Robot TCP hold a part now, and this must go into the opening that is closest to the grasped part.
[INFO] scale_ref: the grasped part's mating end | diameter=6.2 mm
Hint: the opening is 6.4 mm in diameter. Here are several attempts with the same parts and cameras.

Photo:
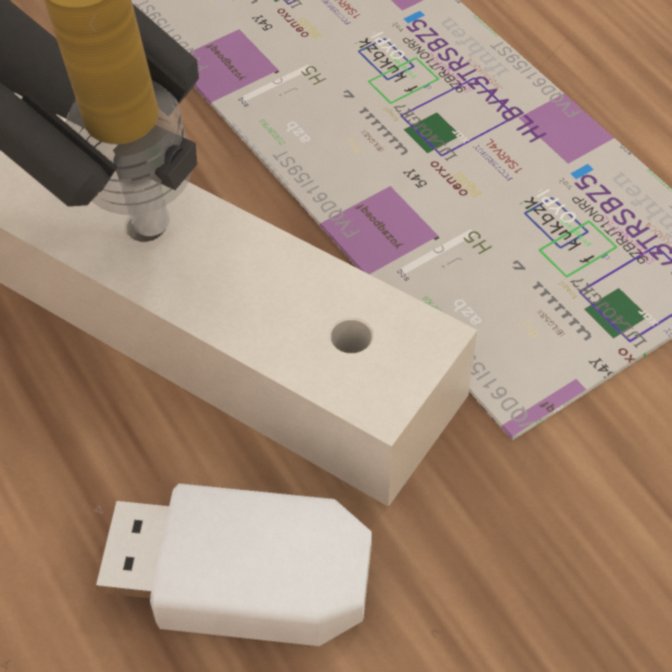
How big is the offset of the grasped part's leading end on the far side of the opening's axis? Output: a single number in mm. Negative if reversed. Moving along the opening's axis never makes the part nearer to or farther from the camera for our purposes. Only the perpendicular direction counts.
-1.0

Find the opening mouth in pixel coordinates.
(145, 225)

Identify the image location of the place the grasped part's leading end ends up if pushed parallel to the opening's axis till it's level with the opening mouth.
(152, 229)

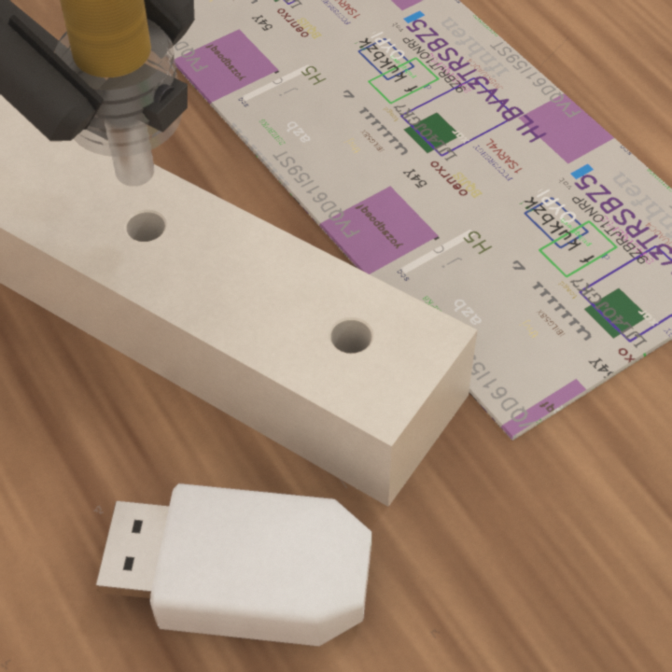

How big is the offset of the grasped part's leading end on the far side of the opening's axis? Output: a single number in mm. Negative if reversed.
0.0

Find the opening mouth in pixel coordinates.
(145, 225)

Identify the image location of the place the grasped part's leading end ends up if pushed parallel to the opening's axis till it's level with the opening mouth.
(145, 225)

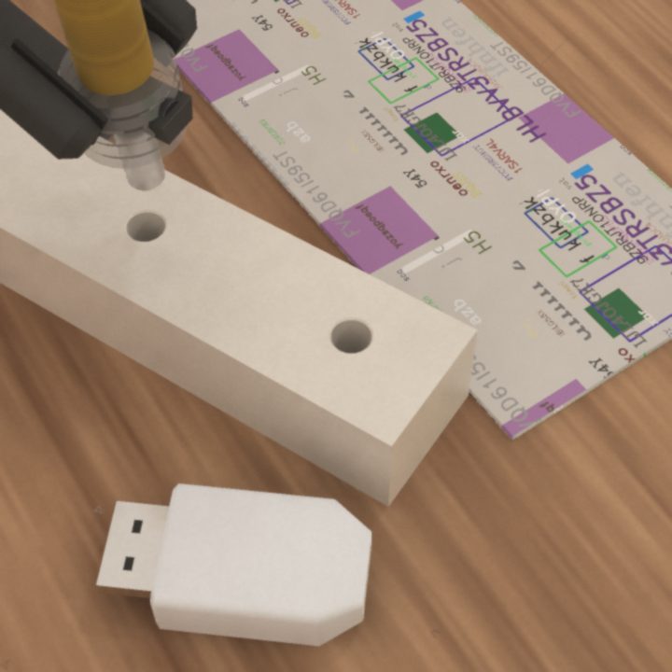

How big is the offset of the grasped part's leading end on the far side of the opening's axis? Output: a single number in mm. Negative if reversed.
1.1

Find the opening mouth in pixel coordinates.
(145, 225)

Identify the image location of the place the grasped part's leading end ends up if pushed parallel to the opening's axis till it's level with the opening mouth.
(154, 219)

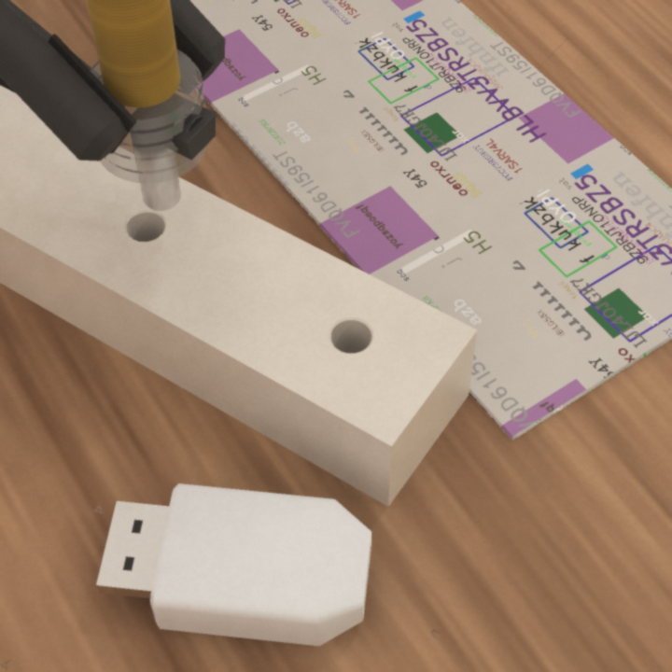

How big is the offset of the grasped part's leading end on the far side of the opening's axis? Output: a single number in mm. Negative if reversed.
-1.0

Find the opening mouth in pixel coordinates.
(145, 225)

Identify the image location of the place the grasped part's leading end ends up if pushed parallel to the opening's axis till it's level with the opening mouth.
(167, 226)

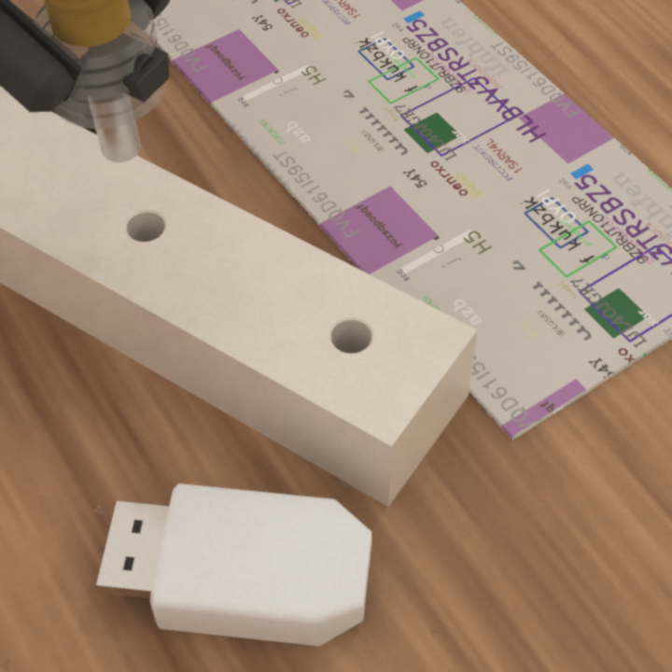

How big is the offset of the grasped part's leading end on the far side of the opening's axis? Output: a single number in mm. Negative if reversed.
1.7

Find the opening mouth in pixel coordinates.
(145, 225)

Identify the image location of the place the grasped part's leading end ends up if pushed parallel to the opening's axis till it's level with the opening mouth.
(135, 219)

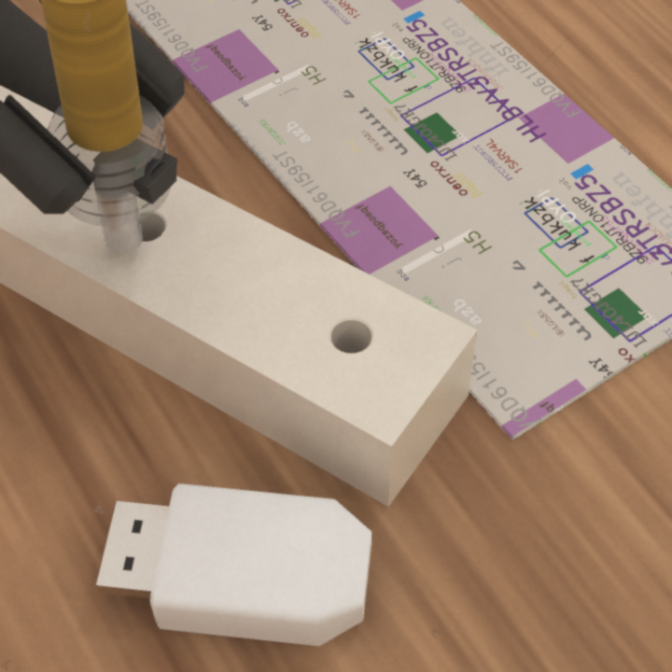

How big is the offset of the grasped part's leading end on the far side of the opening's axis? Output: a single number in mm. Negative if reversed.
-3.9

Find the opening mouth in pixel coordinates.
(145, 225)

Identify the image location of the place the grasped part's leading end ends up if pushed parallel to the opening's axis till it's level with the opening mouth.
(125, 247)

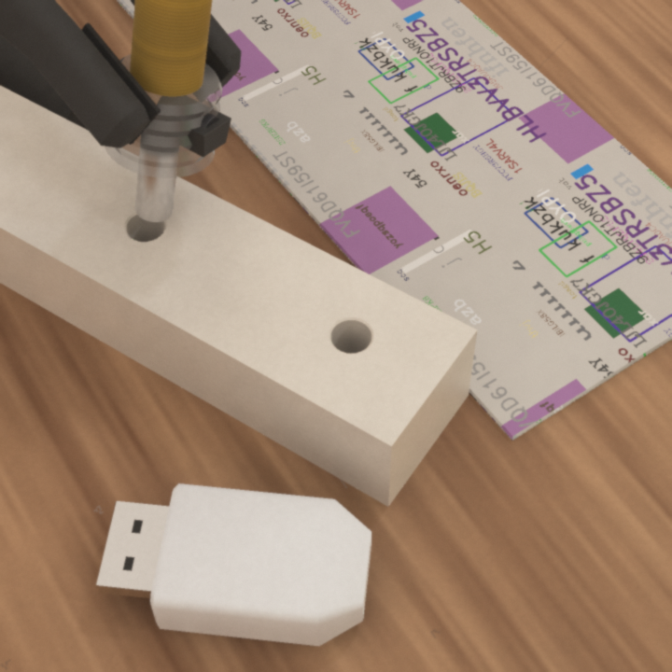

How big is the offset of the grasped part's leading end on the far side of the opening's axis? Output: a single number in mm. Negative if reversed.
1.0

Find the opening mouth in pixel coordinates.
(145, 225)

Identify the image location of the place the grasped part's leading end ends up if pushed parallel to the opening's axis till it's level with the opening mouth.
(155, 219)

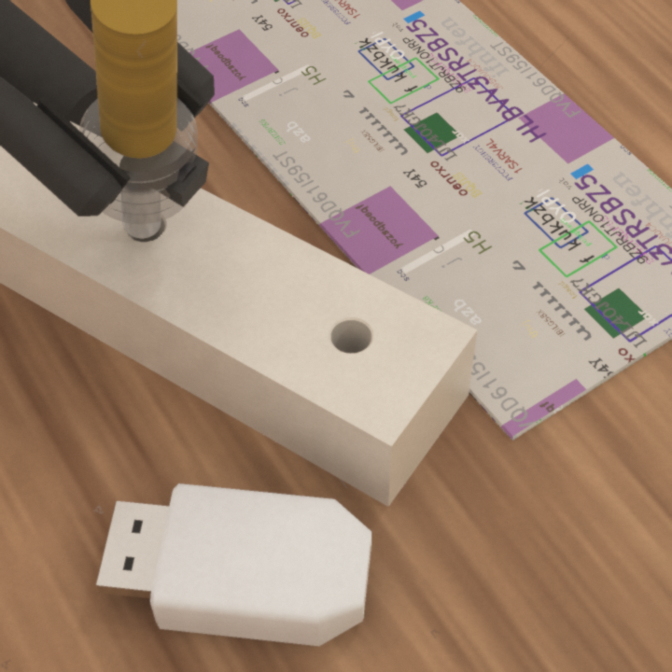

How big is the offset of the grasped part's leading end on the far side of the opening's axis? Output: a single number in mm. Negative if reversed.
-1.1

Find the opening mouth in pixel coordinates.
(145, 225)

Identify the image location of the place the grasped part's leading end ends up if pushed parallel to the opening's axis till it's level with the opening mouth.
(143, 231)
